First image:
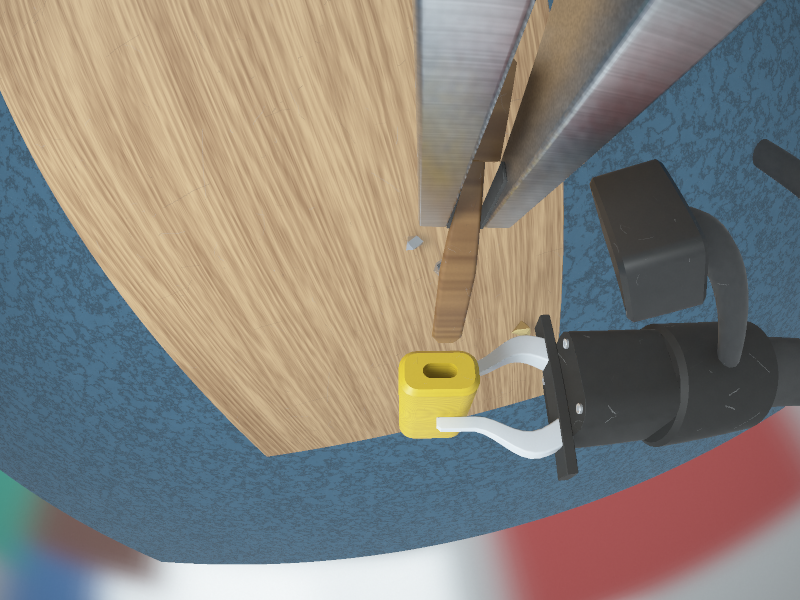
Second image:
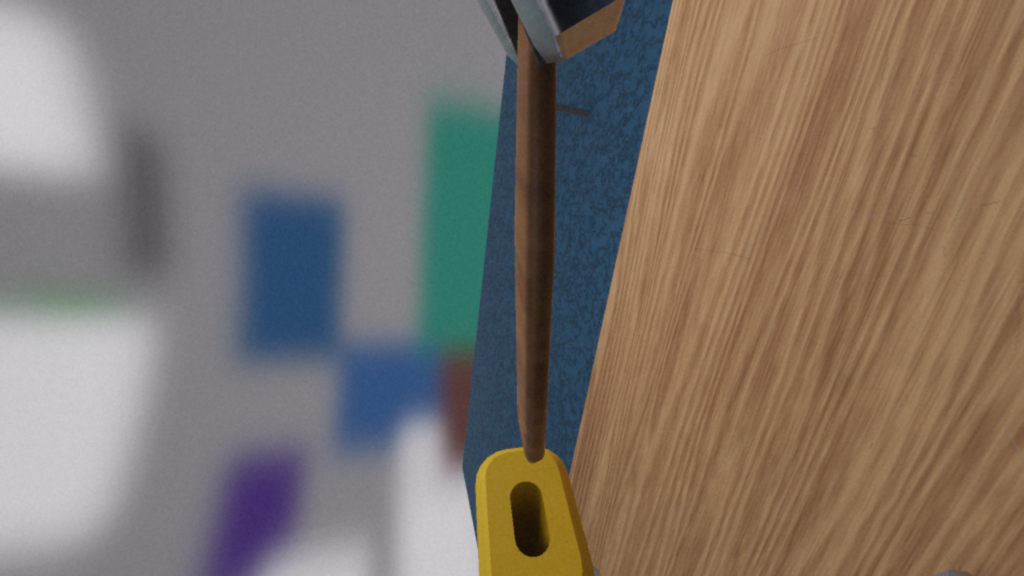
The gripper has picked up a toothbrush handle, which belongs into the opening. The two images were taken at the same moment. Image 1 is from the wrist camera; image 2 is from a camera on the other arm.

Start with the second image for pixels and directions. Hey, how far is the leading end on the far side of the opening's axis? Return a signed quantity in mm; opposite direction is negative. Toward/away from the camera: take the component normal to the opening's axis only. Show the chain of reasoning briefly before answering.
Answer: The second image: leading end at (530,445), opening at (529,516)
The first image: leading end at (445,340), opening at (440,370)
Let g be the gap along the axis, d the offset away from the second image's camera, and s the offset to the right in the second image
s ≈ 0.0 mm
In the second image it looks 10.4 mm out along the axis: 0.43 g + 0.9 d = 10.4
In the first image it looks 11.3 mm out along the axis: 0.47 g - 0.03 d + 0.88 s = 11.3
Solving: g = 24.0 mm, d = 0.1 mm
Answer: +0.1

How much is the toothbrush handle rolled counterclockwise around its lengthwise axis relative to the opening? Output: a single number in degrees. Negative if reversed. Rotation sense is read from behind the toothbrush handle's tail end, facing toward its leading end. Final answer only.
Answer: 0

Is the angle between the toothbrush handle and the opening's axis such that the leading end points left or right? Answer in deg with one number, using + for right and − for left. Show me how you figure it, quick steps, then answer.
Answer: Leading end at (530,445)
50 mm back along its center line: (534,143)
If it were straight, that would be at (534,143)
The difference has a component of 0.0 px right
At about 9.85 px/mm, that's 0.0 / 9.85 = 0.0 mm
Its tail end leans asin(0.0 / 50) = 0° that way
Answer: 0
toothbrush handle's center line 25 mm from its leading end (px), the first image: (452,300)
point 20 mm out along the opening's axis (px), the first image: (444,346)
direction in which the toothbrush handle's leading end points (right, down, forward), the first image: [0.00, 0.61, 0.79]
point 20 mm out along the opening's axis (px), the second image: (529,460)
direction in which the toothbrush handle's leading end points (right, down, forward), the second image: [0.02, 0.85, 0.52]
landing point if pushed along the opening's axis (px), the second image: (529,516)
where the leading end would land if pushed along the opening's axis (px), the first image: (440,370)
